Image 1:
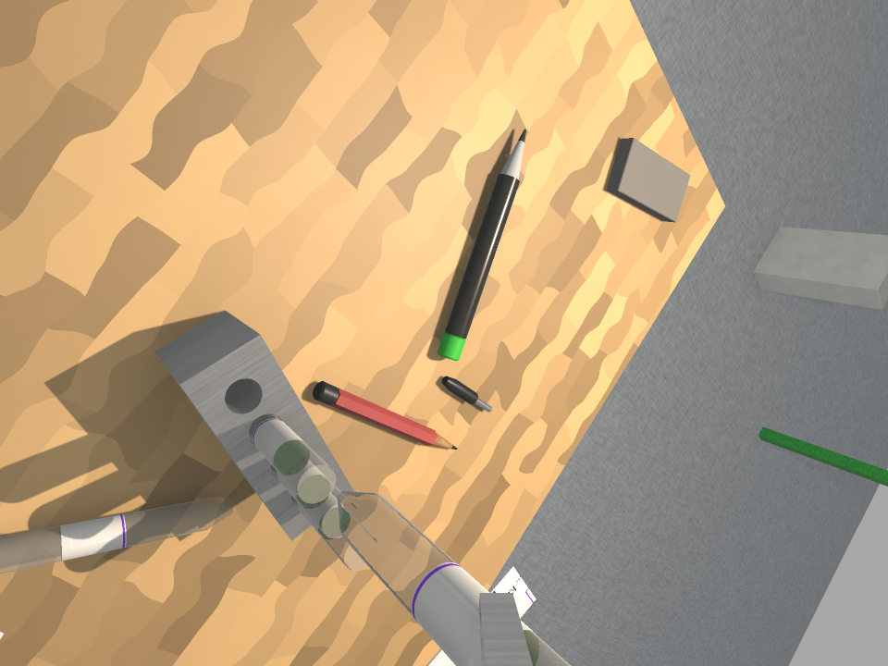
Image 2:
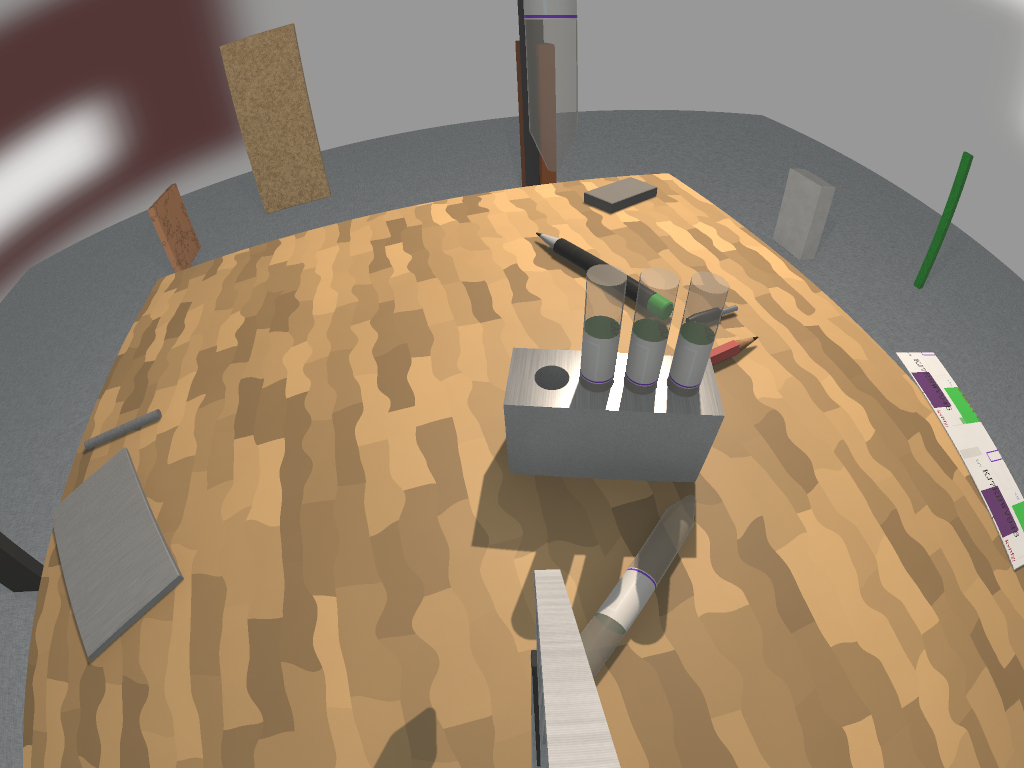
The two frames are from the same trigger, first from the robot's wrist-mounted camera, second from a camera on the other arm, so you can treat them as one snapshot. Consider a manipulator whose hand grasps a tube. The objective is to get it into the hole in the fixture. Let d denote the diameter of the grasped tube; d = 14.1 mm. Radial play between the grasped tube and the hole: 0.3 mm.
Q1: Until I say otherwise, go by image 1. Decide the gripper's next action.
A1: It's lined up and straight, so push it straight in.
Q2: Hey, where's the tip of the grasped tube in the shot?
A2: [343, 496]
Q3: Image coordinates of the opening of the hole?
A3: [243, 396]
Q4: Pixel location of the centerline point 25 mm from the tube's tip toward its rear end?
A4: [388, 542]
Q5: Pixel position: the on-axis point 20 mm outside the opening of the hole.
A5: [260, 413]
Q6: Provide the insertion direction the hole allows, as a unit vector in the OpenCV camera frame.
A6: [-0.58, -0.22, 0.79]
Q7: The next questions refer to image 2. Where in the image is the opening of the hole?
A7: [551, 377]
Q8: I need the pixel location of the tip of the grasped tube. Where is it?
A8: [553, 169]
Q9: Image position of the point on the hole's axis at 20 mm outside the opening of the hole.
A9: [552, 340]
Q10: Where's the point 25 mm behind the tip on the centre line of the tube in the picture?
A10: [552, 90]
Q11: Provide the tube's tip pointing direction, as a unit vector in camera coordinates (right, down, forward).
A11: [0.05, 0.69, 0.72]
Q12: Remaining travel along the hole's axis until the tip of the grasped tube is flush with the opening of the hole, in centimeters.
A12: 8.9 cm
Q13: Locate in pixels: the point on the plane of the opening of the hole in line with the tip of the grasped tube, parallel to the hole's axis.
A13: [552, 377]
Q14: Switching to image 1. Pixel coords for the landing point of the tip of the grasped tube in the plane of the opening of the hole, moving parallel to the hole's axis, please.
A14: [243, 396]
